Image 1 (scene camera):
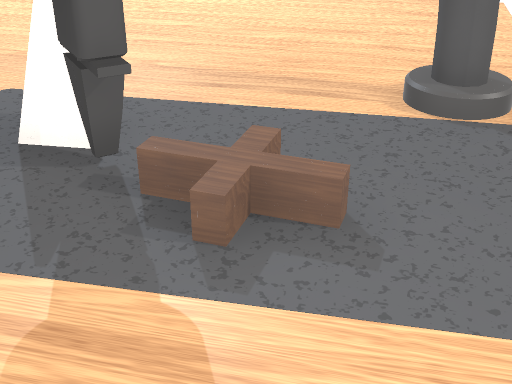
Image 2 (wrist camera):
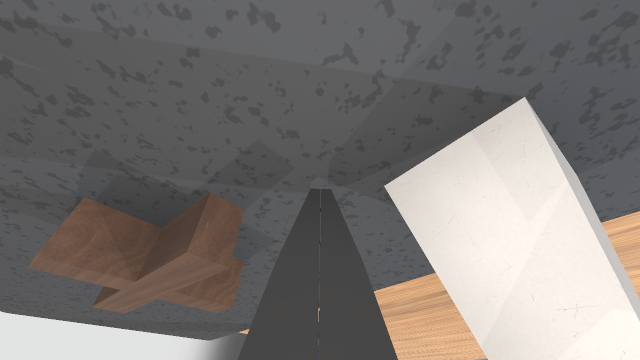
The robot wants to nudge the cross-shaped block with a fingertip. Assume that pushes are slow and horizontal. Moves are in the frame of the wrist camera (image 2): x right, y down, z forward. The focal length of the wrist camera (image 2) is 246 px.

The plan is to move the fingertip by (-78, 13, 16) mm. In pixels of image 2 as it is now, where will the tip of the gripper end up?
(167, 221)

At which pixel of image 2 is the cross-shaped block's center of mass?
(160, 263)

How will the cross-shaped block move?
It slides, and turns counterclockwise by about 15° (seen from above).

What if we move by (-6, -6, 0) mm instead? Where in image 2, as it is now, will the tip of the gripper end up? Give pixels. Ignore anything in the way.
(307, 183)

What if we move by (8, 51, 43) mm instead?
(333, 275)

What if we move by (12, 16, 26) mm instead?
(342, 223)
